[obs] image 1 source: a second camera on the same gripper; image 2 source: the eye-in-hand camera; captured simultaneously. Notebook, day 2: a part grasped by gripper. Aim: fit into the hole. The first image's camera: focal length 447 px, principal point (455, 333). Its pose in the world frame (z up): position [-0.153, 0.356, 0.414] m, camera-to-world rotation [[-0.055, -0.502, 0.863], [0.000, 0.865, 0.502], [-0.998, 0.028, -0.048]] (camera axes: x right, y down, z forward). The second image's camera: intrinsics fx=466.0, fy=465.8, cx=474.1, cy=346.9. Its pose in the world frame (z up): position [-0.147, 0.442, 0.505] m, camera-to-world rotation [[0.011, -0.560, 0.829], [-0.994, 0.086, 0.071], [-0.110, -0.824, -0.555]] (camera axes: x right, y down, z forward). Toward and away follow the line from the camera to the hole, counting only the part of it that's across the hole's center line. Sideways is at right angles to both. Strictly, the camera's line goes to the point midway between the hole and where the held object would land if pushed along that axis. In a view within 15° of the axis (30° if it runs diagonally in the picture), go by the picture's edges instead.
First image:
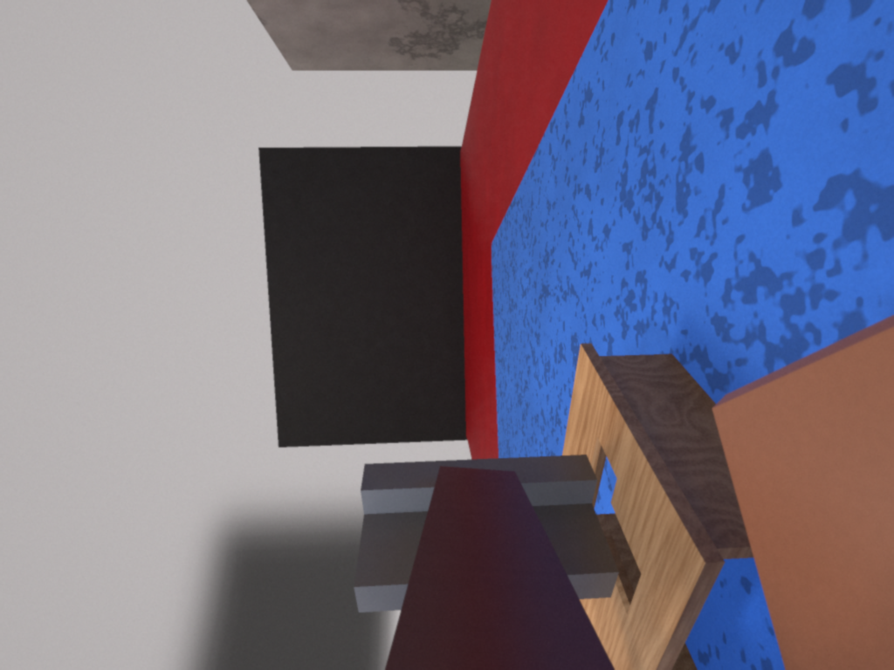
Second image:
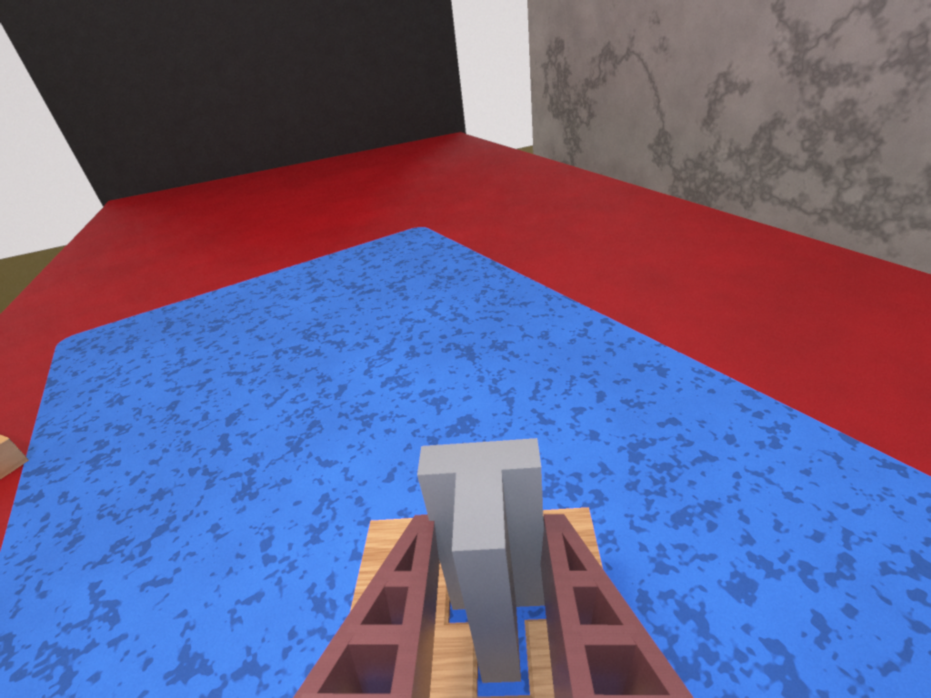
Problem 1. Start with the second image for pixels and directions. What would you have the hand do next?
It's lined up and straight, so push it straight in.
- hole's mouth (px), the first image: (608, 530)
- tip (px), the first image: (595, 532)
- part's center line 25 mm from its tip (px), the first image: (490, 537)
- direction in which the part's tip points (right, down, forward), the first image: [1.00, -0.03, 0.05]
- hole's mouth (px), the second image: (500, 630)
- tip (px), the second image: (499, 625)
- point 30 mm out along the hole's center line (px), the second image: (490, 566)
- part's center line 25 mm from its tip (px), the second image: (491, 573)
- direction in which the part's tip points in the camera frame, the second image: [0.11, 0.82, 0.56]
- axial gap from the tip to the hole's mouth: 3.3 mm
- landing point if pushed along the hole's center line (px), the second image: (500, 632)
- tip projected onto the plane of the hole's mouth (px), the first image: (608, 531)
